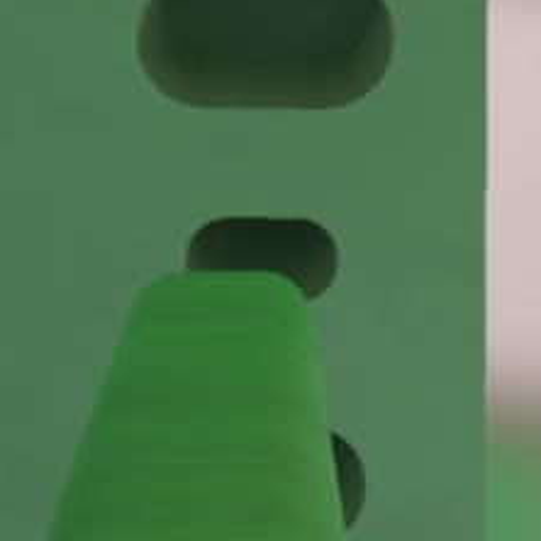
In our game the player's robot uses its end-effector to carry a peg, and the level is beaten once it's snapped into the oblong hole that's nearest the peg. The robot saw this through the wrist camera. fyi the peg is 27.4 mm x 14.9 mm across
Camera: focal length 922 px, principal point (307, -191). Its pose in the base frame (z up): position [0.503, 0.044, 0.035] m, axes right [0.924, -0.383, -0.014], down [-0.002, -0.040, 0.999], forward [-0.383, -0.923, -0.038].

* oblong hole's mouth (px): (262, 260)
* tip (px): (220, 324)
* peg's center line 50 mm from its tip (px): (199, 512)
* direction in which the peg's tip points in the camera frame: [-0.05, 0.19, 0.98]
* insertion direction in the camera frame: [-0.02, 0.04, 1.00]
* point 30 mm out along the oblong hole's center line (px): (255, 350)

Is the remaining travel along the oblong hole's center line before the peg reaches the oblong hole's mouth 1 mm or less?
no
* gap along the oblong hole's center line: 29 mm
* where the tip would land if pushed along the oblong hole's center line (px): (232, 241)

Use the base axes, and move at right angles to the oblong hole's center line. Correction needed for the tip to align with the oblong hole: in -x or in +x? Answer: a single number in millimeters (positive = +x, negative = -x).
5

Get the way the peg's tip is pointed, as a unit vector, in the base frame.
[-0.42, -0.89, 0.15]

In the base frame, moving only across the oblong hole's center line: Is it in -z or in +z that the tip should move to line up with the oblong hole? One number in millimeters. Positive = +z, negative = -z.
3

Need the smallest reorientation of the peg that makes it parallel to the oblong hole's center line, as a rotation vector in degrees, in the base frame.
[8, -3, 2]

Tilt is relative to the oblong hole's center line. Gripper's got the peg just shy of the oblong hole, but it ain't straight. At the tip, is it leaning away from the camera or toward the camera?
Away

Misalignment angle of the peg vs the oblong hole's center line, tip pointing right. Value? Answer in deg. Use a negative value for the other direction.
-1

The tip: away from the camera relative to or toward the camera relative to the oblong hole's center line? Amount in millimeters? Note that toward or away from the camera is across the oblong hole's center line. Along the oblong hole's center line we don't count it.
toward, 3 mm

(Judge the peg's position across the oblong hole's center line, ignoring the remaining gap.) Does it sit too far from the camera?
No.
